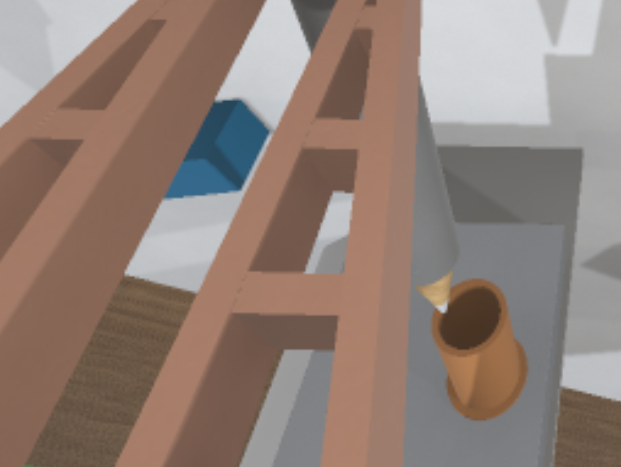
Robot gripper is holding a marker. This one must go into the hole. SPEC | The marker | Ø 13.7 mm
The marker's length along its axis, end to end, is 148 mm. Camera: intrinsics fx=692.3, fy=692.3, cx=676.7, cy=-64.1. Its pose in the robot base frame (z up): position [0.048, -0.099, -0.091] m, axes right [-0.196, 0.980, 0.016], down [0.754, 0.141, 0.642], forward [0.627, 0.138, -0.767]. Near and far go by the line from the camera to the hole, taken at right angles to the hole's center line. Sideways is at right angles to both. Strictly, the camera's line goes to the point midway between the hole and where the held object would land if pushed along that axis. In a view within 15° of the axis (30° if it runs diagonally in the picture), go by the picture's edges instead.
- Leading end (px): x=443, y=309
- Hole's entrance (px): x=469, y=316
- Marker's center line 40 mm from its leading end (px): x=418, y=226
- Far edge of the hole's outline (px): x=459, y=288
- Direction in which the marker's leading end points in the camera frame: [-0.09, 0.77, 0.64]
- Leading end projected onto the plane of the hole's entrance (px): x=446, y=316

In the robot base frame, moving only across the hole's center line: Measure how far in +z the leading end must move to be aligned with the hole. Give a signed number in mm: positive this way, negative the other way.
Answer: 0

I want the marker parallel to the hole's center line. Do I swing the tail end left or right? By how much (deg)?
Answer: Left, 1°

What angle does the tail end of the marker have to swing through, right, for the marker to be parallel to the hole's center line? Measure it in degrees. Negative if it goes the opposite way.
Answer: -1

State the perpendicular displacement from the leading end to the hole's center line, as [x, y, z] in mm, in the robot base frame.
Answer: [-0.8, 5.5, -0.2]

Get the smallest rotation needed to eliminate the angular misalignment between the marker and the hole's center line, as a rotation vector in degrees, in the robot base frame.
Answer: [0, 0, 1]

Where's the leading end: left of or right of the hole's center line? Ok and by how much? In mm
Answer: Left, 5 mm

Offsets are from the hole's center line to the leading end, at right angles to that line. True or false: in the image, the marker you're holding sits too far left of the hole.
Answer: True
